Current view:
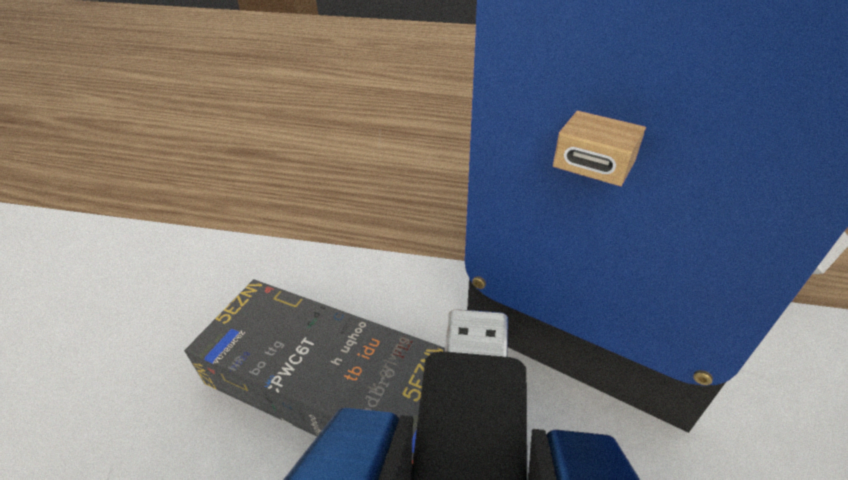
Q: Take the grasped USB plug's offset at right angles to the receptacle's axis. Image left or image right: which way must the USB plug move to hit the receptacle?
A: Image right
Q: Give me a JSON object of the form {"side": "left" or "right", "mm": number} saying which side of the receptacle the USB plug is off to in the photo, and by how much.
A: {"side": "left", "mm": 1}
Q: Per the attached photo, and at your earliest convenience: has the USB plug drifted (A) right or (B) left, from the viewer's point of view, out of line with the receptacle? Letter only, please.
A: B
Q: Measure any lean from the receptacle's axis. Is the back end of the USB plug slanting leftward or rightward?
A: It slants rightward.
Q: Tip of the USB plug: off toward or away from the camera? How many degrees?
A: Toward, 5°
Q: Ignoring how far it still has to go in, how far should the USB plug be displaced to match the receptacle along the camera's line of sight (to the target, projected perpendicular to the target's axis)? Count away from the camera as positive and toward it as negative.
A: -4 mm
